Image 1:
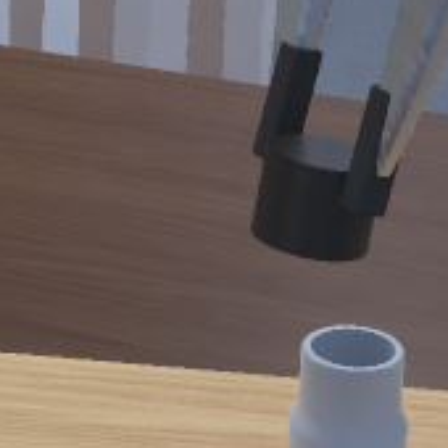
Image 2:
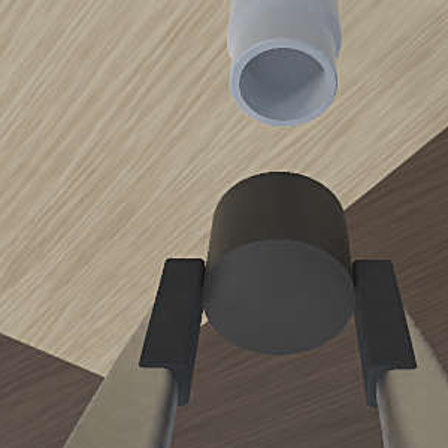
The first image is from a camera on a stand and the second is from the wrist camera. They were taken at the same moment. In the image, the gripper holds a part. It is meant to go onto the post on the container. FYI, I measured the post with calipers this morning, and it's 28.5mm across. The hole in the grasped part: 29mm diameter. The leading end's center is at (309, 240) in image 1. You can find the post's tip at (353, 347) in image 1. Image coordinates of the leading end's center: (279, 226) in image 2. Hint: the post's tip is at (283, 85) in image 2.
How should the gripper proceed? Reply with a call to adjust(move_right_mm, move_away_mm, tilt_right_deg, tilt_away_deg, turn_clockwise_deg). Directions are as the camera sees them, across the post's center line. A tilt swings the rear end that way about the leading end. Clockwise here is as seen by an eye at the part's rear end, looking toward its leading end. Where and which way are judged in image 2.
adjust(0.5, -16.8, 0, 9, 0)
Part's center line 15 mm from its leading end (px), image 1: (319, 186)
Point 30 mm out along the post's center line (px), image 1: (359, 244)
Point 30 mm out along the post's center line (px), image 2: (282, 161)
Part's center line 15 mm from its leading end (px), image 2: (278, 269)
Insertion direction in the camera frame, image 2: [0.01, -0.60, 0.80]
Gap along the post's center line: 0.0342 m
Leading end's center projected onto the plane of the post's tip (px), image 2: (280, 135)
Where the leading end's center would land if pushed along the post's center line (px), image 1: (302, 360)
